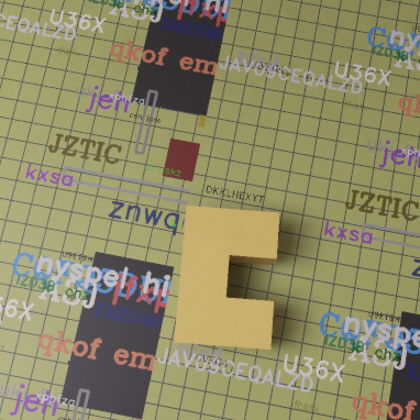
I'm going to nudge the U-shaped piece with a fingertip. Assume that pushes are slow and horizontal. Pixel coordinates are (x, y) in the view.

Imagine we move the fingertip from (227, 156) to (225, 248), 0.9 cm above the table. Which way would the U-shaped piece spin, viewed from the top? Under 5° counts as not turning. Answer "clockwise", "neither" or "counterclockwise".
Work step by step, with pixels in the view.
In the view, it goes mostly down.
The center of mass is at (223, 278).
The push's line passes through the center of mass.
Pushing down, through the center of mass, slides it with almost no turn.
Answer: neither
